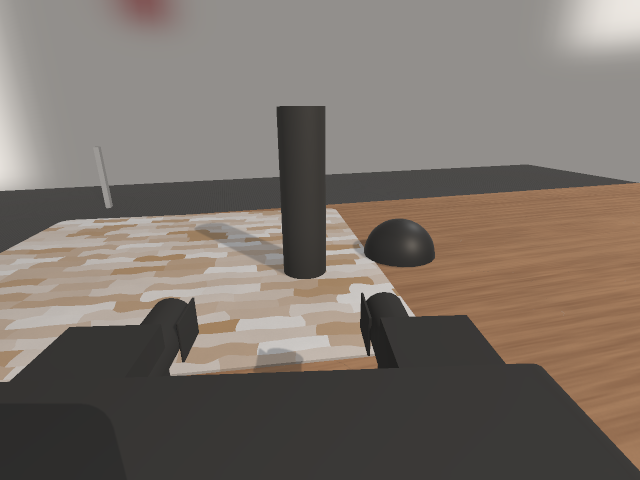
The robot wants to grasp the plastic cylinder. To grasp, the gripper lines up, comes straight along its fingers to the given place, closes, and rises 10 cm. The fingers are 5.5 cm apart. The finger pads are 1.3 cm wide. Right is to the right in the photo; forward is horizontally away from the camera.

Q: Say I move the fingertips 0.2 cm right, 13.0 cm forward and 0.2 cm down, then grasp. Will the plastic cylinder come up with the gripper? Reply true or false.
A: false

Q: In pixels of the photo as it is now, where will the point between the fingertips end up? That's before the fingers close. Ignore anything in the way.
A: [303, 215]

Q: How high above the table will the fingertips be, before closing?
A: 4.5 cm
